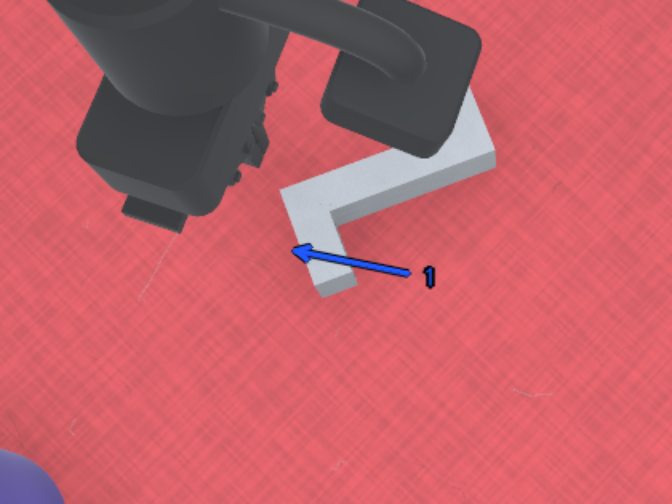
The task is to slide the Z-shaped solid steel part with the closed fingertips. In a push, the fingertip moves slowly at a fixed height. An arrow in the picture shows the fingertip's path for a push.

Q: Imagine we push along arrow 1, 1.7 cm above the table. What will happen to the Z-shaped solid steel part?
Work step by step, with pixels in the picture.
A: The push goes from (407, 273) to (295, 250).
In the picture, it goes mostly left.
The center of mass is at (390, 178). Projected to the push's height, it's at (389, 174).
The push's line passes below the center of mass.
Pushing left, below the center of mass, turns it clockwise.
Answer: It slides, and turns clockwise by about 25° (seen from above).
